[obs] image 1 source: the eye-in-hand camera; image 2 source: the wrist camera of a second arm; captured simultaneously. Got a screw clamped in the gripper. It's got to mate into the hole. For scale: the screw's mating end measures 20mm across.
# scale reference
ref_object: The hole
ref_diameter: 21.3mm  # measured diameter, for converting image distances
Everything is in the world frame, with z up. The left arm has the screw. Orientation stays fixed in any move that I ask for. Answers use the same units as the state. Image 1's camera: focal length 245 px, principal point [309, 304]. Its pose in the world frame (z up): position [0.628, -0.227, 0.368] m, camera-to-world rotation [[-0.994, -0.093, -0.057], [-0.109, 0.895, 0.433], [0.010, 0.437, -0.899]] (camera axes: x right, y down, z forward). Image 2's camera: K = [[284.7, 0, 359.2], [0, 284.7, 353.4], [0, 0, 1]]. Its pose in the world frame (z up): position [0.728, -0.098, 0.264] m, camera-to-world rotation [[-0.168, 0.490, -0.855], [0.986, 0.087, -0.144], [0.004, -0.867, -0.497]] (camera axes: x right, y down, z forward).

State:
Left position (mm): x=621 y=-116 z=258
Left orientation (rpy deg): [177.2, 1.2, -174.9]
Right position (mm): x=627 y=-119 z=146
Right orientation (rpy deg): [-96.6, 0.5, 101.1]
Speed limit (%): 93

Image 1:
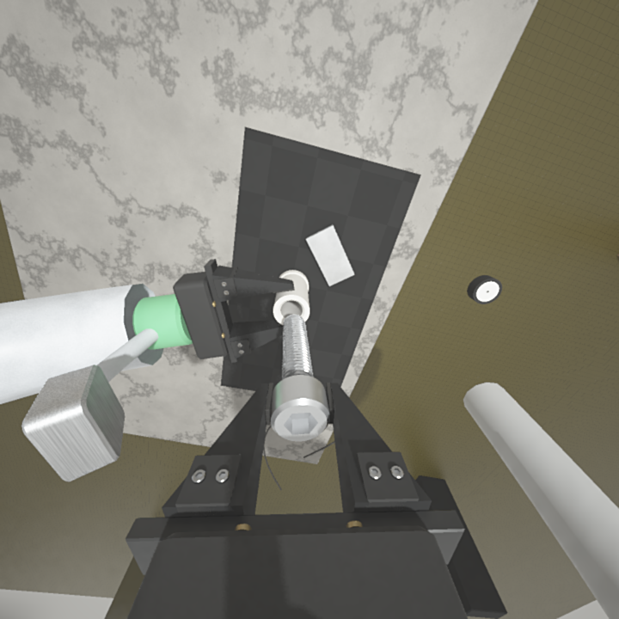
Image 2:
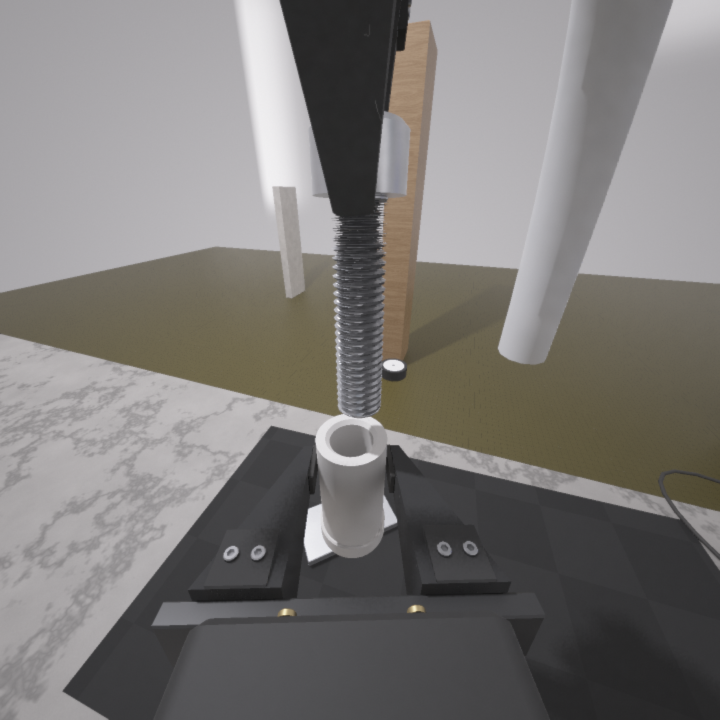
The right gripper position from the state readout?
x=627 y=-119 z=146

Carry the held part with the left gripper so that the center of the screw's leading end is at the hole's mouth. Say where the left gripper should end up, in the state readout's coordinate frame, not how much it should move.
x=624 y=-119 z=241
